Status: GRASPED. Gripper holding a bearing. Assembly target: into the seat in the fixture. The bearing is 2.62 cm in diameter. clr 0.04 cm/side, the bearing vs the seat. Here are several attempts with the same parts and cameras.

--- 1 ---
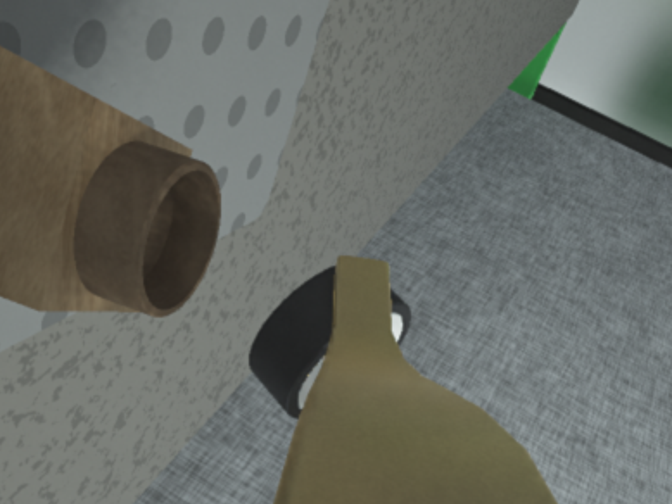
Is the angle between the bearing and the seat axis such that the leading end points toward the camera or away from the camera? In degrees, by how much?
14 deg away

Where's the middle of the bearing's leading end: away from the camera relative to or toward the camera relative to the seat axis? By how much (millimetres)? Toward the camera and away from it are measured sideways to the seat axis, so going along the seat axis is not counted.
10.2 mm toward
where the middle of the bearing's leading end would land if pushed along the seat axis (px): (148, 263)

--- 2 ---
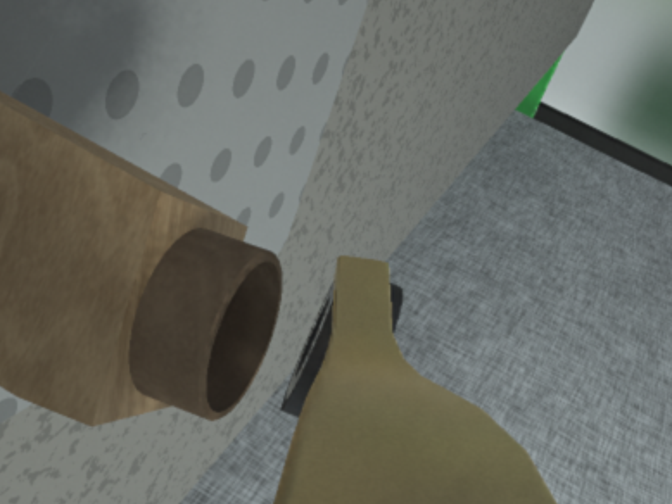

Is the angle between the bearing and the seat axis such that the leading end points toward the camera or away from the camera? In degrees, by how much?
17 deg toward

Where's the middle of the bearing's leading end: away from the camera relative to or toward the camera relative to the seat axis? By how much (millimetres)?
2.9 mm toward
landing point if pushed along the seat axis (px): (248, 313)

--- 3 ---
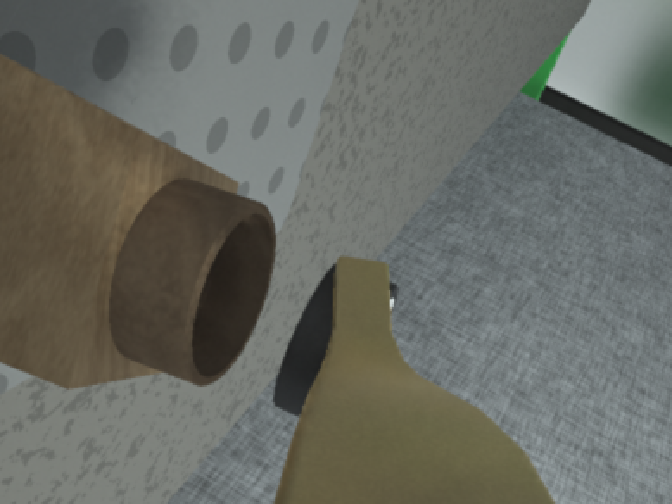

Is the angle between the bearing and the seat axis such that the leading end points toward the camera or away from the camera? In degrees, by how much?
3 deg toward

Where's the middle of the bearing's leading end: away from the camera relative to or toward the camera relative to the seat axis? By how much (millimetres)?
6.4 mm away
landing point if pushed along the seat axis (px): (245, 311)

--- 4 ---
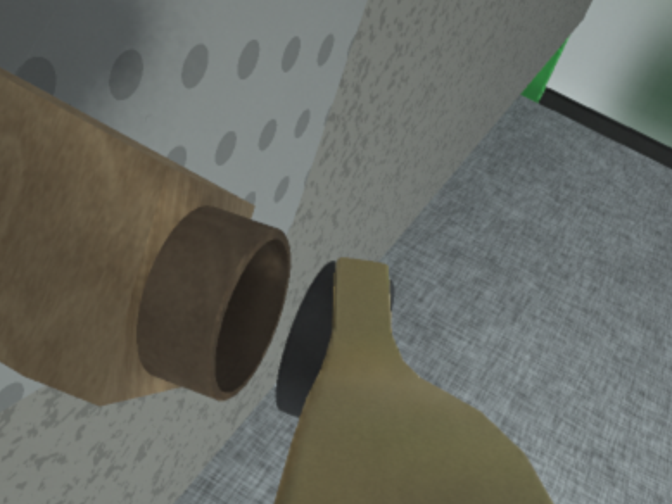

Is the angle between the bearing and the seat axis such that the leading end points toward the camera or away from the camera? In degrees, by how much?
0 deg

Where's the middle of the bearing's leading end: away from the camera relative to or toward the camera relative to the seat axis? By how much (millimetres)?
0.0 mm
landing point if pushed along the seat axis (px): (254, 317)

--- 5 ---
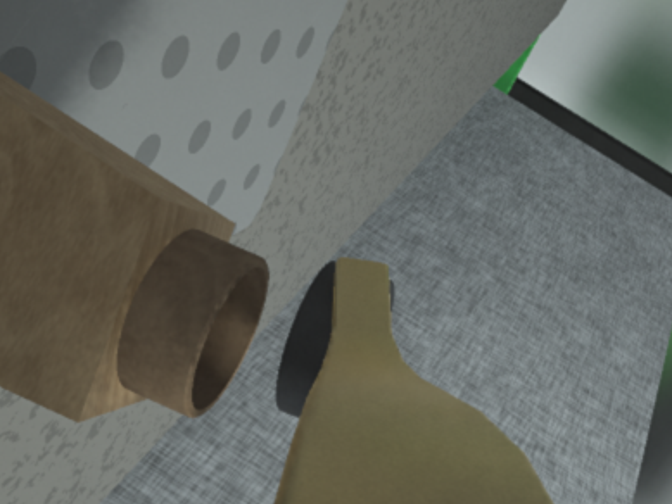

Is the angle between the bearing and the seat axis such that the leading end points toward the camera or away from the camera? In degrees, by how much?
5 deg away

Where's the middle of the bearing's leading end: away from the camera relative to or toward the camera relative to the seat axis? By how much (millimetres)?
5.0 mm toward
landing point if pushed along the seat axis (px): (237, 305)

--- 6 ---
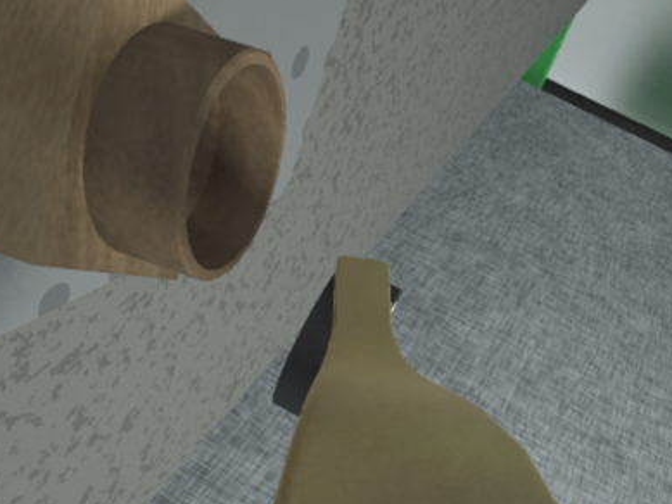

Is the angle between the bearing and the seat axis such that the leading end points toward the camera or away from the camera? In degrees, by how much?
6 deg toward

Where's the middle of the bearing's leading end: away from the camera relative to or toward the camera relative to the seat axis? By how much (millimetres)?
22.4 mm away
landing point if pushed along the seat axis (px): (251, 312)

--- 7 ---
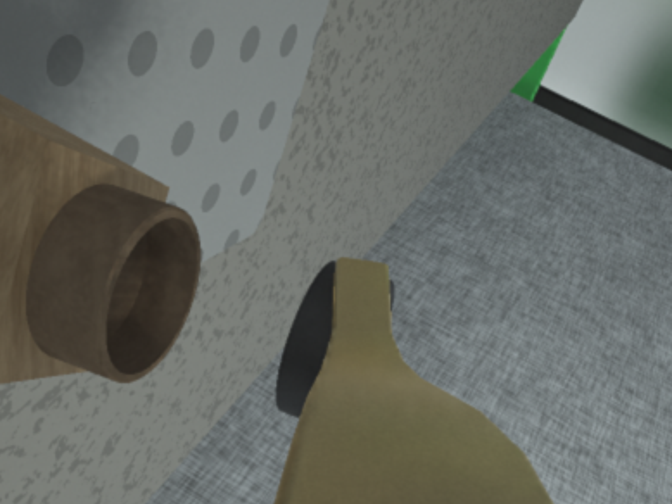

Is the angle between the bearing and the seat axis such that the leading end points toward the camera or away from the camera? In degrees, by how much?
0 deg

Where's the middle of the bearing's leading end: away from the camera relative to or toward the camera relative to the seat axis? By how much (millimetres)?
4.2 mm away
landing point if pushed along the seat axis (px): (171, 287)
